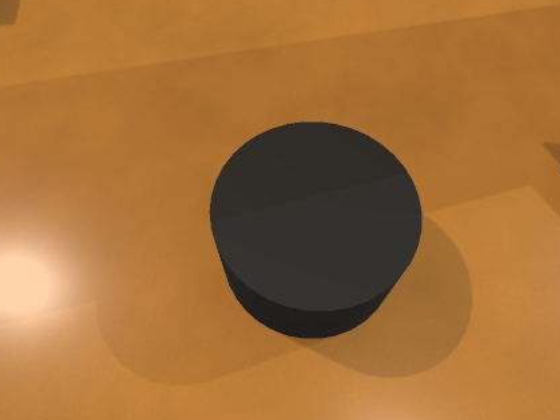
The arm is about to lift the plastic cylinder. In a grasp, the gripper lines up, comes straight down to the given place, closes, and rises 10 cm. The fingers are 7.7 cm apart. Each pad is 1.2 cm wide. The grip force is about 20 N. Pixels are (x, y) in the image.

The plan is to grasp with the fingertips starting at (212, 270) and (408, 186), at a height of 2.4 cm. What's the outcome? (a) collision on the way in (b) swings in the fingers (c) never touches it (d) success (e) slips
d
